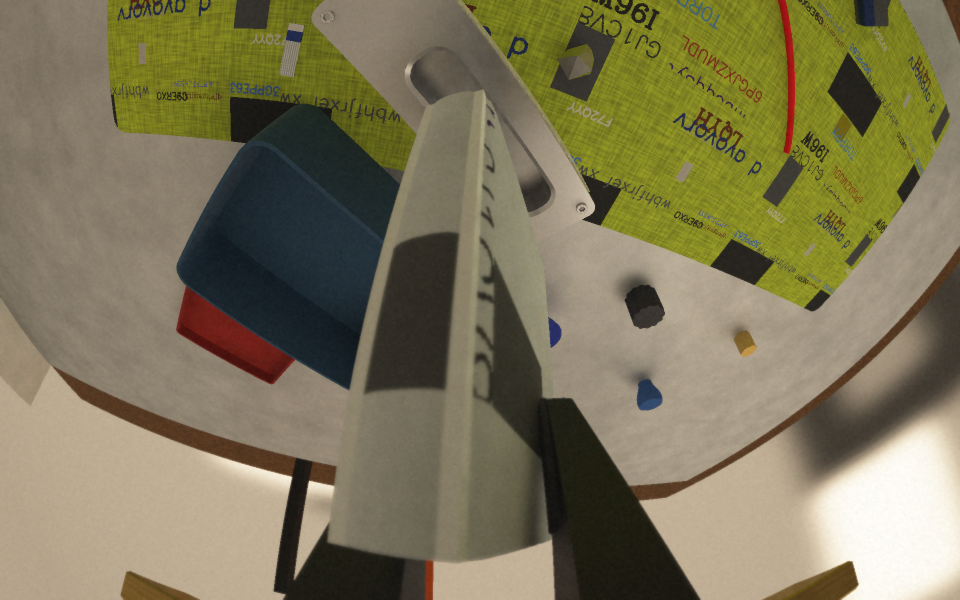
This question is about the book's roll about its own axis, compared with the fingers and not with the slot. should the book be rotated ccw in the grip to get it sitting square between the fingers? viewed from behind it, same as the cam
no
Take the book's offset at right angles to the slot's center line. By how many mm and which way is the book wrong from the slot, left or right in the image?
1 mm right
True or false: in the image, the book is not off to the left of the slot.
True
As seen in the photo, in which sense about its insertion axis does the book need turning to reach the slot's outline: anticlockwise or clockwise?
anticlockwise
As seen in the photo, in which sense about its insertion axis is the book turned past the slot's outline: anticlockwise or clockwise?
clockwise
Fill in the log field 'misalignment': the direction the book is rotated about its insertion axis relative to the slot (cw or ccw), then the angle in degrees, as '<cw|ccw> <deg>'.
cw 18
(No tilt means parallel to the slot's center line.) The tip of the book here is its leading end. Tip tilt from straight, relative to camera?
9° toward the camera.
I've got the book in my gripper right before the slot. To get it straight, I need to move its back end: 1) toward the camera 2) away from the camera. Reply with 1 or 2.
1
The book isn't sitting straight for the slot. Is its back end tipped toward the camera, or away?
Away
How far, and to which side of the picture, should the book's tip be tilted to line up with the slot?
3° to the left
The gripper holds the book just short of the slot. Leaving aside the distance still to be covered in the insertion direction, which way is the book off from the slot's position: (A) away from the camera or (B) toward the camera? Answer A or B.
A
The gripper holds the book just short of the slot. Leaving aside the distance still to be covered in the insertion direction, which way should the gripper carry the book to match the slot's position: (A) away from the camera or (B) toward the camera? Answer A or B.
B
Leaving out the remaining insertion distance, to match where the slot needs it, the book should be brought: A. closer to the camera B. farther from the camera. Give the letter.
A
